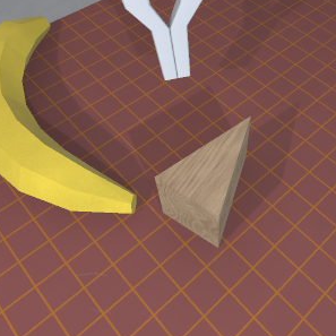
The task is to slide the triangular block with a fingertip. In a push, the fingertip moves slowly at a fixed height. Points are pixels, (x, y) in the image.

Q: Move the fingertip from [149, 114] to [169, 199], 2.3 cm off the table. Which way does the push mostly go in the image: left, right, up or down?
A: down

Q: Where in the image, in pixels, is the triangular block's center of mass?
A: [210, 186]

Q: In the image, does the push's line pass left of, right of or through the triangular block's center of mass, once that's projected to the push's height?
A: Left of it

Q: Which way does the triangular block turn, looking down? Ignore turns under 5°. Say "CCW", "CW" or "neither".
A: CCW
